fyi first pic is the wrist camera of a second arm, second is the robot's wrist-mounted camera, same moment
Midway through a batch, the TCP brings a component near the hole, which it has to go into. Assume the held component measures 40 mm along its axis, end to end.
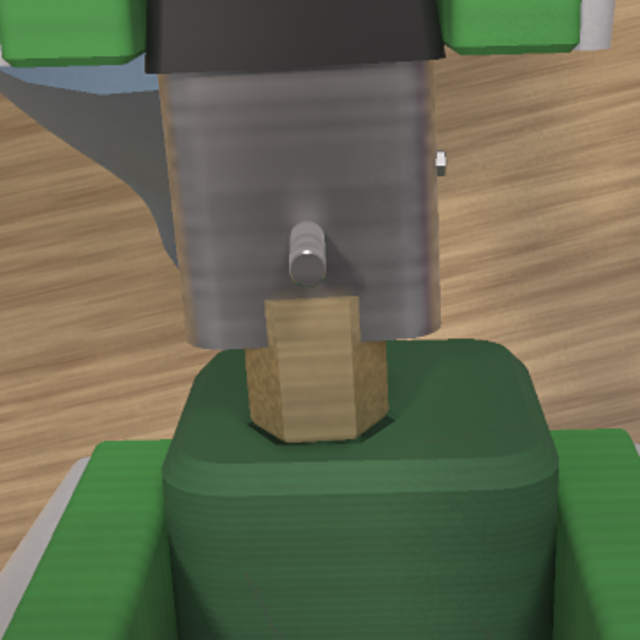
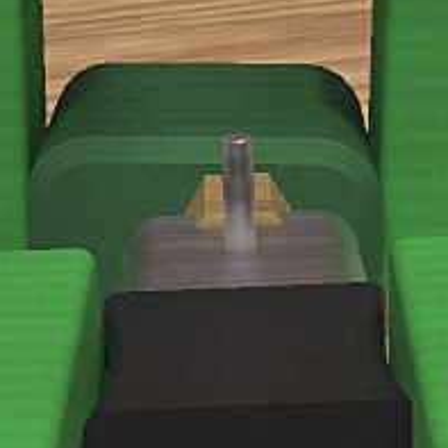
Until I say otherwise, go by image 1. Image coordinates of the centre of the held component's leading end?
(320, 419)
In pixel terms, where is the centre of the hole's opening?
(321, 418)
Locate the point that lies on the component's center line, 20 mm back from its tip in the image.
(299, 112)
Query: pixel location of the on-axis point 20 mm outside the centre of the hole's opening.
(308, 125)
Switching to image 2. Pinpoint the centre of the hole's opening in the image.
(239, 263)
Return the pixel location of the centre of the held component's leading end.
(238, 223)
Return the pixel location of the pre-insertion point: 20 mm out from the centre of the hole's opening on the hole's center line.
(239, 374)
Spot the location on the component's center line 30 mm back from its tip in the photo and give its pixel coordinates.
(248, 393)
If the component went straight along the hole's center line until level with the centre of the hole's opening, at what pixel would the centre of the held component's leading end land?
(238, 218)
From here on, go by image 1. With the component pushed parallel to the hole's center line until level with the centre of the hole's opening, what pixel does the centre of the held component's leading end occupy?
(320, 437)
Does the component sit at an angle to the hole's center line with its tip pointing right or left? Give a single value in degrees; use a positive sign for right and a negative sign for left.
1
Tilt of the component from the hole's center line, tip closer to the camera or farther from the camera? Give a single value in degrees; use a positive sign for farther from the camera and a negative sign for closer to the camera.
1
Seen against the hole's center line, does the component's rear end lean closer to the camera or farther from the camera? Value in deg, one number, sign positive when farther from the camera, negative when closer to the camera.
-1
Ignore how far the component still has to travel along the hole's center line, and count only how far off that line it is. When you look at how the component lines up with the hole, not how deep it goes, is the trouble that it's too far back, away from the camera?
No
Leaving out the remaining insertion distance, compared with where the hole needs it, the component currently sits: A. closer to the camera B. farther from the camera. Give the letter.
A
